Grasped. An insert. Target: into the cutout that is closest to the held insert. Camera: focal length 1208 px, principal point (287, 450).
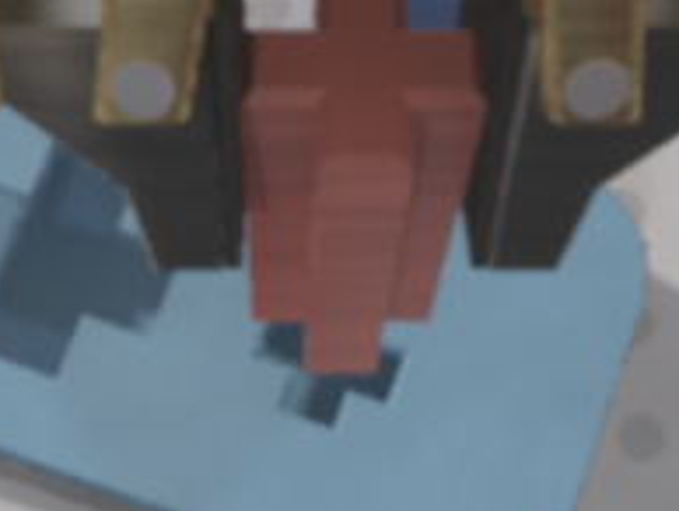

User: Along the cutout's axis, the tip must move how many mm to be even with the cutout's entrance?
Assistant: Unclear from nearly end-on: probably 32 to 50 mm. A side view would settle it.
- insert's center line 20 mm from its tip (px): (349, 200)
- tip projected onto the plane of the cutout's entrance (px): (325, 369)
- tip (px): (339, 296)

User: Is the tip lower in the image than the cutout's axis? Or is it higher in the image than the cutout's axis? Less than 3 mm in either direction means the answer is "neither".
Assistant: neither

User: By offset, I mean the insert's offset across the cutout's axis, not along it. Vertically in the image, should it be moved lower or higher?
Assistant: Higher

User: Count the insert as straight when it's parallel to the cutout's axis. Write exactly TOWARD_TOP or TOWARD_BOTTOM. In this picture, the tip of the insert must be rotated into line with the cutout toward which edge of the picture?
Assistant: TOWARD_TOP

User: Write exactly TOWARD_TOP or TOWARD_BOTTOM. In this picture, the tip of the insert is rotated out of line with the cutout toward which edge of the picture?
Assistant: TOWARD_BOTTOM
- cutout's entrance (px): (331, 354)

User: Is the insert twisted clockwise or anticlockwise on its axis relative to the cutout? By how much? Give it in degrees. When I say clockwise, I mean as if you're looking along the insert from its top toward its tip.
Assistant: 20 deg anticlockwise

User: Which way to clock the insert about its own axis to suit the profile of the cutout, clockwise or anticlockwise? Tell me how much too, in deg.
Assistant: 20 deg clockwise

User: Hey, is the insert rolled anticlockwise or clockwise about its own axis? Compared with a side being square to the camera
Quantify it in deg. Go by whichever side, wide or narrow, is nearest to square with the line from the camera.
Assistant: 6 deg anticlockwise
